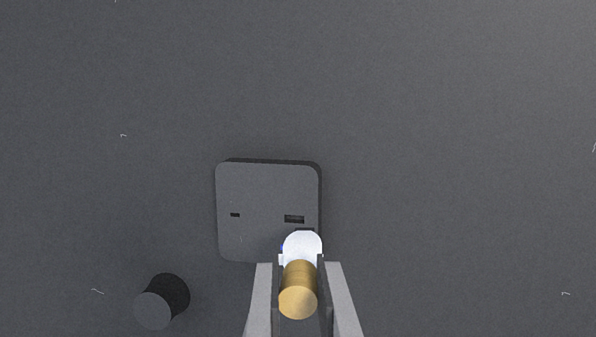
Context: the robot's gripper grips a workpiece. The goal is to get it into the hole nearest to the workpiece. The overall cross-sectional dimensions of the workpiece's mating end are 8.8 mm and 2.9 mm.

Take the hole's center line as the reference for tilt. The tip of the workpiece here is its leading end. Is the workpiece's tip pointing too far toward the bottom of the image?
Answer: Yes
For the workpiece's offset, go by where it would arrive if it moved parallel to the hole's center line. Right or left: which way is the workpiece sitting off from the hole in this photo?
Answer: right
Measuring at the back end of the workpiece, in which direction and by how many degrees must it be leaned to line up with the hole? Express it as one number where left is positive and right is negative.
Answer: +10.0°
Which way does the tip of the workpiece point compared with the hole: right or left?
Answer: Left
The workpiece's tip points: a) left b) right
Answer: a
